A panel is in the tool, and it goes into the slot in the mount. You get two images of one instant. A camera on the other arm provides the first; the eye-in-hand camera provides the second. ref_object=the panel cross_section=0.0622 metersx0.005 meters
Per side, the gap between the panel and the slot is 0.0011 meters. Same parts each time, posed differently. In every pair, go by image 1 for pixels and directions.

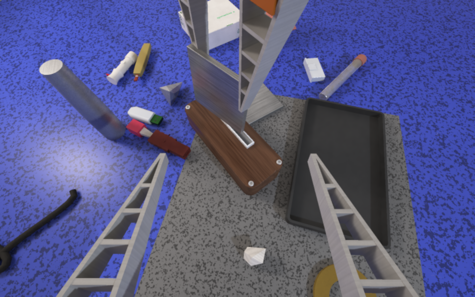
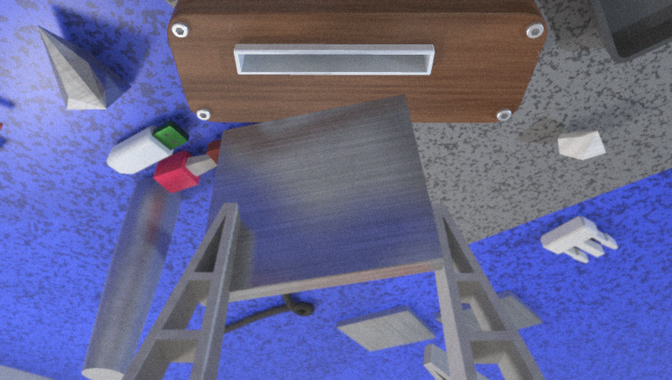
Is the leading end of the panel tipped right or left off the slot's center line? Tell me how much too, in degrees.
4° left

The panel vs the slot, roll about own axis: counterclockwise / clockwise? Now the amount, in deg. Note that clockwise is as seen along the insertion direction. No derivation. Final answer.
12° counterclockwise

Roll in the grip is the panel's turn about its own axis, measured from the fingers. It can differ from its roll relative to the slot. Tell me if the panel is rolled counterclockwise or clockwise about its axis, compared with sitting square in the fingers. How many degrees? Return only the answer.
12° counterclockwise
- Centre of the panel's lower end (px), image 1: (218, 115)
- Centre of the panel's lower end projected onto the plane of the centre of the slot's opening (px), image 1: (220, 123)
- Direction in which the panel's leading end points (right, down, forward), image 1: [-0.07, 0.46, 0.89]

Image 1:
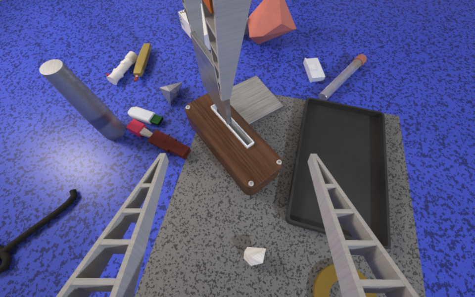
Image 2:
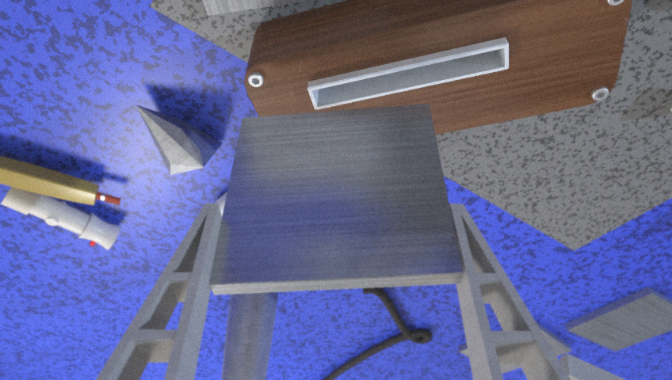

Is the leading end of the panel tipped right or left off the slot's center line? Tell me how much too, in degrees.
1° right

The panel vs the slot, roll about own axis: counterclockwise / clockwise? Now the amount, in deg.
9° clockwise

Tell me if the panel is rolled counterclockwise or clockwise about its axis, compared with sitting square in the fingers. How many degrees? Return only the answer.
6° counterclockwise

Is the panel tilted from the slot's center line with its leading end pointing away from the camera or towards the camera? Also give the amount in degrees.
0°
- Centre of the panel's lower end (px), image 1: (216, 103)
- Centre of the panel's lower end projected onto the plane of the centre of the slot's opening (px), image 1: (217, 109)
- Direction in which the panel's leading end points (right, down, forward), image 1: [0.03, 0.45, 0.89]

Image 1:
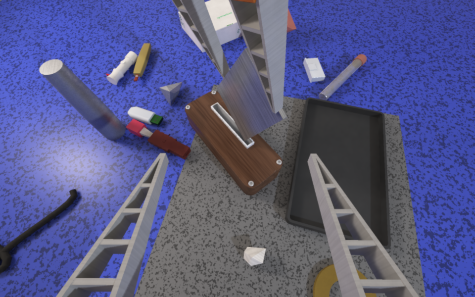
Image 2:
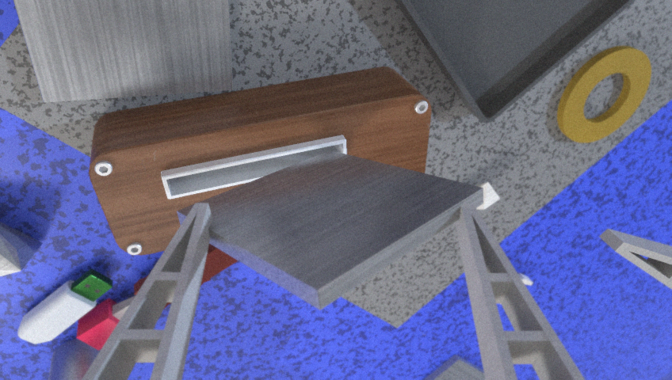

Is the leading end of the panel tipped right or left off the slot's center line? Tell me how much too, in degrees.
25° left

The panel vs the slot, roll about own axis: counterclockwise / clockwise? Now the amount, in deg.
3° clockwise

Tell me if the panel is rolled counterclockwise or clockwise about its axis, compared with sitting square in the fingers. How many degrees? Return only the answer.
8° counterclockwise

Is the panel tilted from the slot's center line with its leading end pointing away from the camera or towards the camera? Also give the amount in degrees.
14° away
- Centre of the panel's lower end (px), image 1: (232, 113)
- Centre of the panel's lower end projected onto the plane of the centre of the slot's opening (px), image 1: (232, 121)
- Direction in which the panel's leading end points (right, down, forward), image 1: [-0.43, 0.23, 0.87]

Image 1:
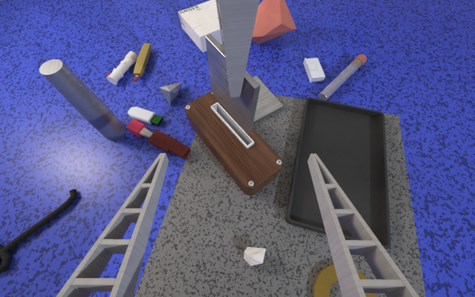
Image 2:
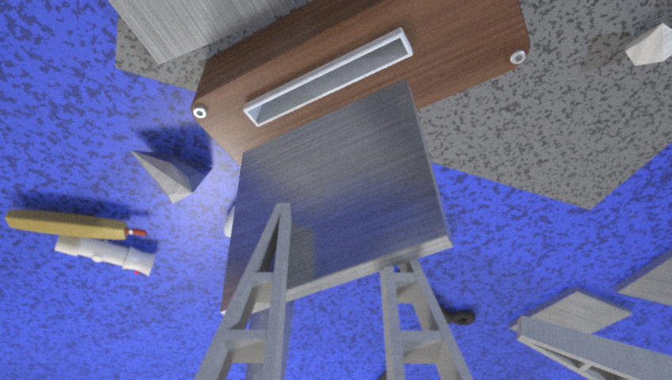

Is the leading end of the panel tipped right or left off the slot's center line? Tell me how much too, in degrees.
2° left

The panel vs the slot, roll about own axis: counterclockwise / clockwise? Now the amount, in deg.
2° clockwise

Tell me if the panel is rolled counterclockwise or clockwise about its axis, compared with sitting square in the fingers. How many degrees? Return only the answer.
28° counterclockwise

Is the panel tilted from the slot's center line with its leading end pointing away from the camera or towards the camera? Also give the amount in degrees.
2° away
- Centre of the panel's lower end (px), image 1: (230, 111)
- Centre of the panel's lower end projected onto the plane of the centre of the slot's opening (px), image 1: (231, 123)
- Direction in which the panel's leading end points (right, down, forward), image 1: [-0.04, 0.43, 0.90]
